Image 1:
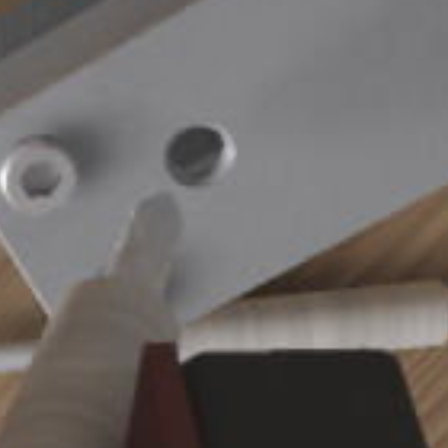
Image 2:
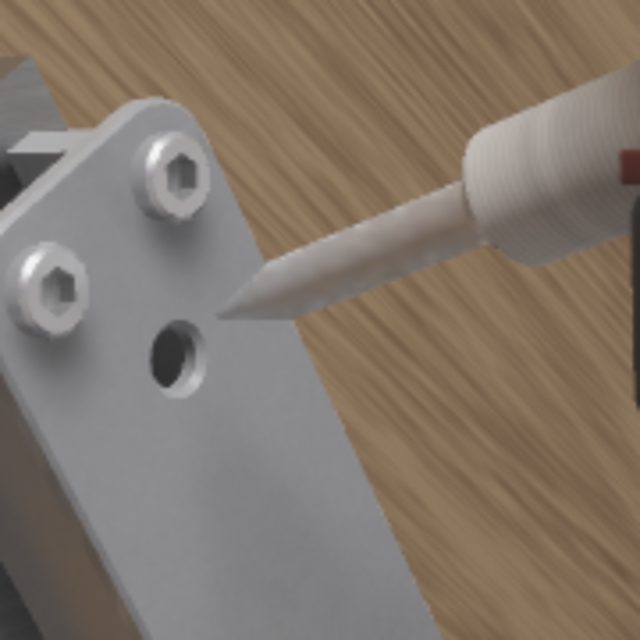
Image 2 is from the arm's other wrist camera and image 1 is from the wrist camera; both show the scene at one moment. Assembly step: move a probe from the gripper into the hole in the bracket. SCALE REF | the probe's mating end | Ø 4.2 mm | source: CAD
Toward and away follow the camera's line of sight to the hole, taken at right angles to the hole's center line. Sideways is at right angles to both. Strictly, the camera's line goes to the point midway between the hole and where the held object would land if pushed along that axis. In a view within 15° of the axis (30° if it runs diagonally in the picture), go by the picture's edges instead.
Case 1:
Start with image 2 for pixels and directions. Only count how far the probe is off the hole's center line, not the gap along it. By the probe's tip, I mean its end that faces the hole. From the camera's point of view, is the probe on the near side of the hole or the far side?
The near side.
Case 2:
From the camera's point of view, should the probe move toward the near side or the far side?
Toward the far side.
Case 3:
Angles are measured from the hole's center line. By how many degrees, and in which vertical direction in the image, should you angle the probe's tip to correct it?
19° up
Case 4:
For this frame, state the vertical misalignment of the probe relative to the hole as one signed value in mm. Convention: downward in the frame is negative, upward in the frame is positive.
+3.2 mm
